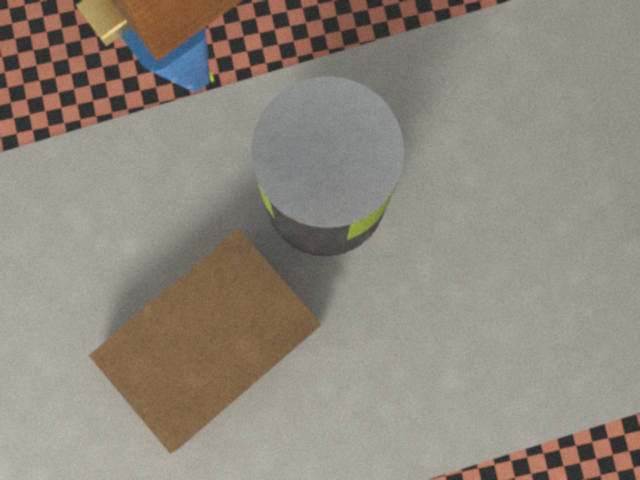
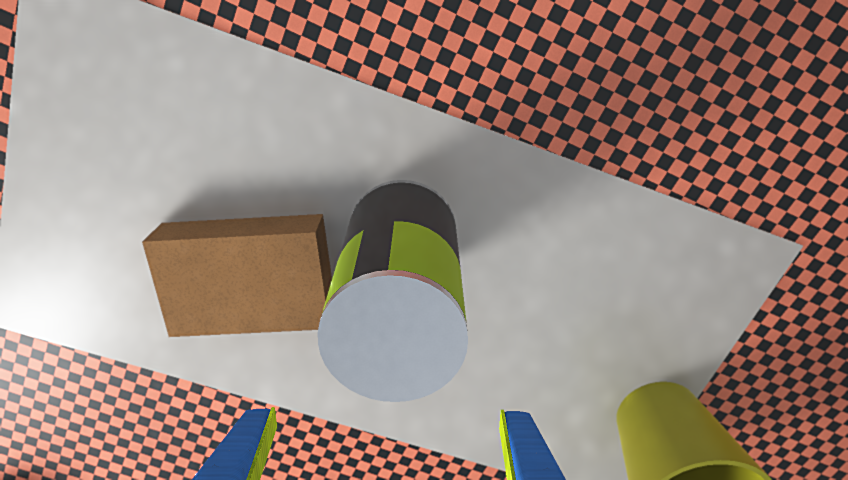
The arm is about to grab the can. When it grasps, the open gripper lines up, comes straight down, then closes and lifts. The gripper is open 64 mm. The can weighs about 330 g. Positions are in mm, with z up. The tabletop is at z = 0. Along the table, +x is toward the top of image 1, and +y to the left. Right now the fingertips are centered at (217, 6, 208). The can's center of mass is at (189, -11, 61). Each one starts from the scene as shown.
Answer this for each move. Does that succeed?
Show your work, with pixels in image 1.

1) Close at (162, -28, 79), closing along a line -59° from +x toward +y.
Open fingertips: (306, 260) and (422, 192)
Their height above the table: 79 mm
Way in: clear.
The fingers overlap it by 43 mm from their tips.
They meet a corner or a slope.
That's too steep for friction to hold.
Answer: No.

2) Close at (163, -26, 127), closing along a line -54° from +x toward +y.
Open fingertips: (304, 250) and (425, 162)
Their height above the table: 127 mm
Way in: clear.
Between the pads: nothing. They close 5 mm short of it.
Answer: No.
